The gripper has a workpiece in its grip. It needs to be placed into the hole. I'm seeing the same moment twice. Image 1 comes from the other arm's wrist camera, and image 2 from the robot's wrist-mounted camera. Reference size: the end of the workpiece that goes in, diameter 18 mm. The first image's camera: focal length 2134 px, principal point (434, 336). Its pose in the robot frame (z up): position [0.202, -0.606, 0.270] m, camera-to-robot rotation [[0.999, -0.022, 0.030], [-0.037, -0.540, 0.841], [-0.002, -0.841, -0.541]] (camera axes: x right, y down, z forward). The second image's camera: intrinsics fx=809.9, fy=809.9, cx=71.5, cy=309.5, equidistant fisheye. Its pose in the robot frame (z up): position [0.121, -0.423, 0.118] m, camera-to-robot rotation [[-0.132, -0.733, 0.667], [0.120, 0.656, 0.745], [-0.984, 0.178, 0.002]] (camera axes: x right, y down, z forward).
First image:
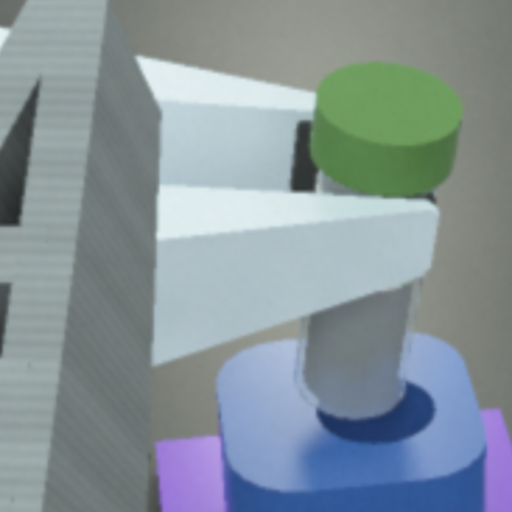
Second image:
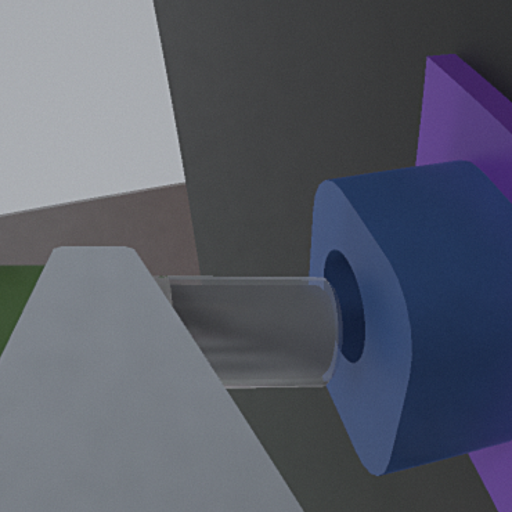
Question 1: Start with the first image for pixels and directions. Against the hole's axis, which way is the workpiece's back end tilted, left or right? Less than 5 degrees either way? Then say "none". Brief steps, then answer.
Tip at (348, 385)
50 mm back along its center line: (385, 129)
If it were straight, that would be at (340, 106)
The difference has a component of 44.4 px right
At about 6.78 px/mm, that's 44.4 / 6.78 = 6.5 mm
Its back end leans asin(6.5 / 50) = 7° that way, so its tip points left
Answer: Right
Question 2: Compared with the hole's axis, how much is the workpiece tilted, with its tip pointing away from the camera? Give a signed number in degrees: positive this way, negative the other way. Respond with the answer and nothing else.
7
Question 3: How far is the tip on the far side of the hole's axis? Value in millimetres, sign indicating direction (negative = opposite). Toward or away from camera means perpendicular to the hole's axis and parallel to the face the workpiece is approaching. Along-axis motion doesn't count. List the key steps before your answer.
The first image: tip at (348, 385), hole at (375, 409)
The second image: tip at (326, 331), hole at (343, 306)
Let g be the gap along the axis, d the offset away from the first image's camera, and s the offset to the right in the first image
s ≈ -4.3 mm
In the first image it looks 3.9 mm out along the axis: 0.82 g + 0.57 d = 3.9
In the second image it looks 3.6 mm across the axis (down is positive): 0.63 d - 0.78 s = 3.6
Solving: g = 4.5 mm, d = 0.4 mm
Answer: 0.4
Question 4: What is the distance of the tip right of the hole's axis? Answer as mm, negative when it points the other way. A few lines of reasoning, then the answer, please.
Tip at (348, 385), hole at (375, 409)
Gap along the axis ≈ 4.5 mm
Pushed straight in, it lands at (349, 408)
Its miss has a component of 26.5 px left
Scale that way ≈ 6.16 px/mm
Offset = 26.5 / 6.16 = 4.3 mm
Answer: -4.3
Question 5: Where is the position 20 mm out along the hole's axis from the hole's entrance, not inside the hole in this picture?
(373, 304)
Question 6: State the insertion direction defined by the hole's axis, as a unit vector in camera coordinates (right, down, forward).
[0.00, 0.84, 0.54]
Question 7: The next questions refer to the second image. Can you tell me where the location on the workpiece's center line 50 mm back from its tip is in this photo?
(20, 332)
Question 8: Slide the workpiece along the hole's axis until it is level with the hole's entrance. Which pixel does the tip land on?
(351, 326)
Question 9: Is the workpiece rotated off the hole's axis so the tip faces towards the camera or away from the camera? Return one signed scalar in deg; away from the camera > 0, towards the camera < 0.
1
